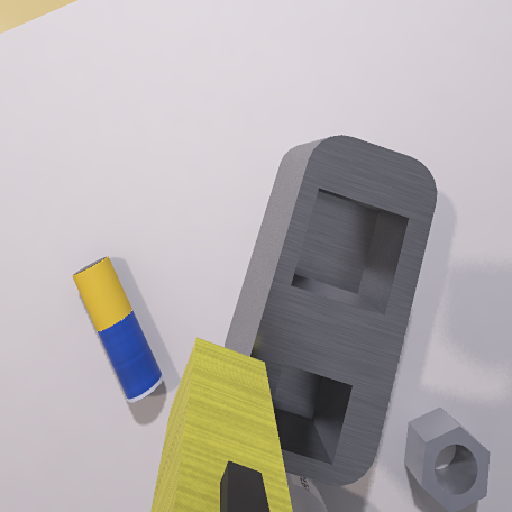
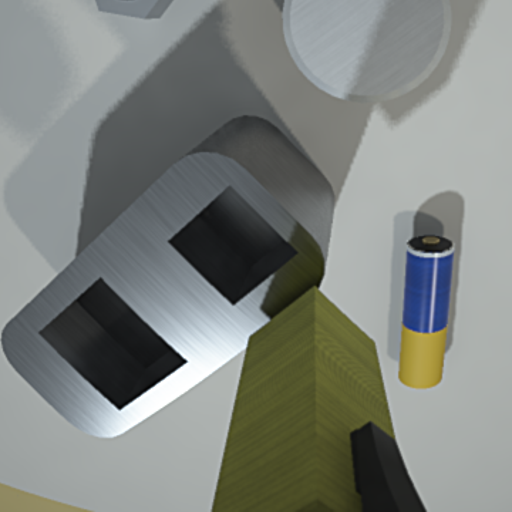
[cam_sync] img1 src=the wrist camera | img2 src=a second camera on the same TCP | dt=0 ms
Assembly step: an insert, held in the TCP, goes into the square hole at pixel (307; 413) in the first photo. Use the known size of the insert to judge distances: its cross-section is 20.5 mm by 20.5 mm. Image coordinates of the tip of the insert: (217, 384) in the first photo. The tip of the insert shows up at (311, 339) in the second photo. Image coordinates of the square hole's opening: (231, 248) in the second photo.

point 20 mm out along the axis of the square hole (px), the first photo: (328, 459)
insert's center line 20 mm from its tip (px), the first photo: (216, 433)
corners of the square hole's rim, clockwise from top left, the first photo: (283, 363), (352, 385), (332, 464), (261, 443)
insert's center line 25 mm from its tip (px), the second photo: (311, 398)
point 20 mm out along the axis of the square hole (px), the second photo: (210, 285)
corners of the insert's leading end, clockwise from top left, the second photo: (252, 335), (314, 287), (371, 340), (309, 386)
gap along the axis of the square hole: 3.2 mm
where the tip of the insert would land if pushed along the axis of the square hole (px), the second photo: (313, 332)
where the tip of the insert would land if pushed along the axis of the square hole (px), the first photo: (217, 378)
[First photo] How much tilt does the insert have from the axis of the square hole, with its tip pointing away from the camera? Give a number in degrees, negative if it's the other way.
-4
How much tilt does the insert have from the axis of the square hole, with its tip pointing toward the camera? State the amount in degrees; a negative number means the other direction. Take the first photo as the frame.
4
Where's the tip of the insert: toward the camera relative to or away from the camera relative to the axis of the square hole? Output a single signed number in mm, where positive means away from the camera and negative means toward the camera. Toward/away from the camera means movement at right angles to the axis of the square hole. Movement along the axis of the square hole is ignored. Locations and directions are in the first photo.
-17.5
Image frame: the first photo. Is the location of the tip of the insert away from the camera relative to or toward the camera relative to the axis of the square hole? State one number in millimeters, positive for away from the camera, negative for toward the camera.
-17.5
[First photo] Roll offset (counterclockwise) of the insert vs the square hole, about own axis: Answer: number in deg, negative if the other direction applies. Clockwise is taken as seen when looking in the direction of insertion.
-2
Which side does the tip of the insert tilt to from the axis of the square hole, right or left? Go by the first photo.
right
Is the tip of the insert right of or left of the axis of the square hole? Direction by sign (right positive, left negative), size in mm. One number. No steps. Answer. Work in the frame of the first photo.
-22.4
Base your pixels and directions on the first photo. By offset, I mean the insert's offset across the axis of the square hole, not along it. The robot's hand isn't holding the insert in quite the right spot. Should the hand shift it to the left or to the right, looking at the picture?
It should shift it to the right.
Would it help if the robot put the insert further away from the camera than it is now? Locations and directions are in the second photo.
No
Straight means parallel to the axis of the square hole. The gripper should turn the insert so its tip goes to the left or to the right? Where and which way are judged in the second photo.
So the tip goes to the right.
